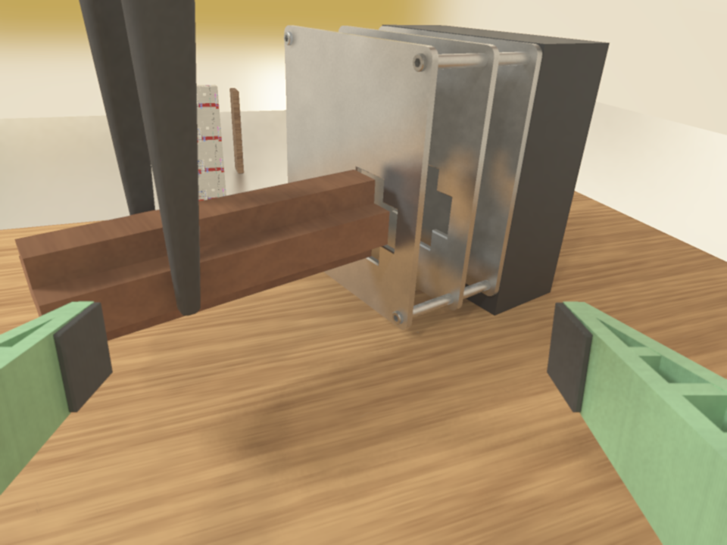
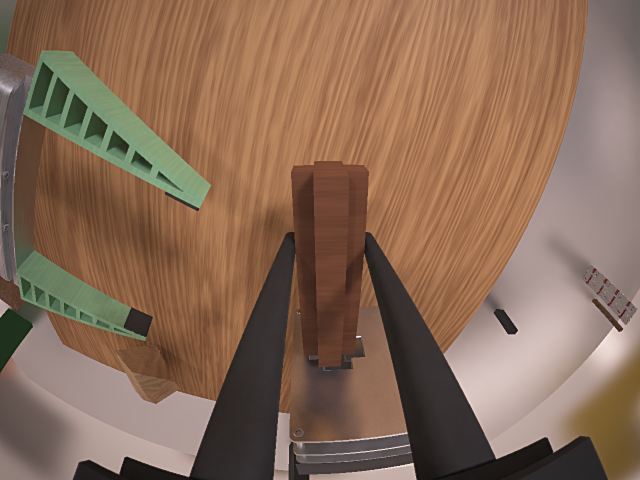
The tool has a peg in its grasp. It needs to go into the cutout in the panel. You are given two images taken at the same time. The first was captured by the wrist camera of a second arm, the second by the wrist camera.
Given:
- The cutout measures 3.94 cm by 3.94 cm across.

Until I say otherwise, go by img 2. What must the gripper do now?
Shift the peg 5.5 mm right and 5.6 mm to the far side. Then push it straight in.
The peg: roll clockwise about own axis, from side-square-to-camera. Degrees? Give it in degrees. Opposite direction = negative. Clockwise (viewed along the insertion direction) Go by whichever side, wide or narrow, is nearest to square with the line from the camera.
-3
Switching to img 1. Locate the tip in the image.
[362, 213]
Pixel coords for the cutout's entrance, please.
[367, 216]
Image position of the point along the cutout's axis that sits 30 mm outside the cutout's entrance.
[308, 230]
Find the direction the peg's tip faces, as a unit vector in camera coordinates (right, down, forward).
[0.80, -0.27, 0.54]
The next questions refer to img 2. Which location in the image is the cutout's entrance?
[336, 347]
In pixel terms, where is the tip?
[328, 347]
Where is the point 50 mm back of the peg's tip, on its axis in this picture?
[329, 293]
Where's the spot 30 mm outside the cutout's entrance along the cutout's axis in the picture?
[338, 320]
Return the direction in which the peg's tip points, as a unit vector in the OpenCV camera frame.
[0.01, 0.89, 0.46]
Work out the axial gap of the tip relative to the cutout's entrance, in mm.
7.1 mm
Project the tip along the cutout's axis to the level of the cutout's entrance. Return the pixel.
[328, 353]
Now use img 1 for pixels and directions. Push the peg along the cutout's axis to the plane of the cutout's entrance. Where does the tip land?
[376, 210]
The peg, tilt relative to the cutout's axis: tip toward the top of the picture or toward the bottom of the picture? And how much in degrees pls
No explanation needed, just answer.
Up, 2 degrees
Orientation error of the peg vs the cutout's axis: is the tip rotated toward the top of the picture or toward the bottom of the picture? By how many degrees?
Up, 2 degrees
